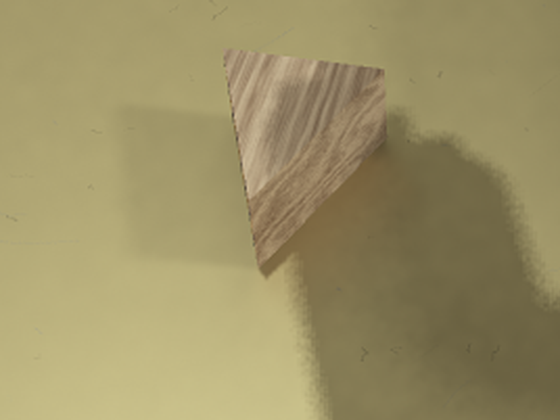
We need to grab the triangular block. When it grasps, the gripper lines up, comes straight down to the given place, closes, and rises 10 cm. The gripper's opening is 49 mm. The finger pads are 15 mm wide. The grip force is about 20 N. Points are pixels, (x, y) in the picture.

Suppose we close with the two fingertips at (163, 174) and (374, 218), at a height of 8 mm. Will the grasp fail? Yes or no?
No
